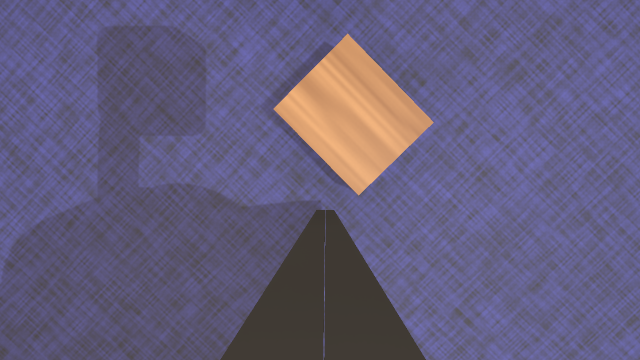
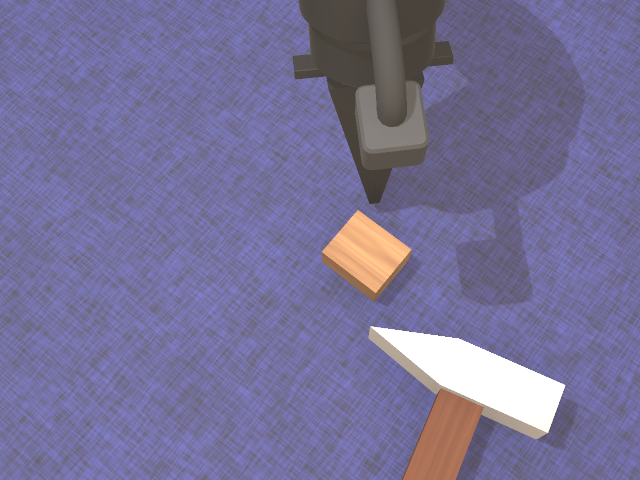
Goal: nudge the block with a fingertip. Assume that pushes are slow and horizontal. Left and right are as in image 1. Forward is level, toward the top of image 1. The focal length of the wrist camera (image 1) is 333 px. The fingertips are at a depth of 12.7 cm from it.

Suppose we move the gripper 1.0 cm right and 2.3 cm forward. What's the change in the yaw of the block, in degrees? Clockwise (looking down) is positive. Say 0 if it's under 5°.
-14

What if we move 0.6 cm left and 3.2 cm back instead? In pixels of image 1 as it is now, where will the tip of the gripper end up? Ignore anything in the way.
[309, 302]

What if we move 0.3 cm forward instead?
[325, 213]
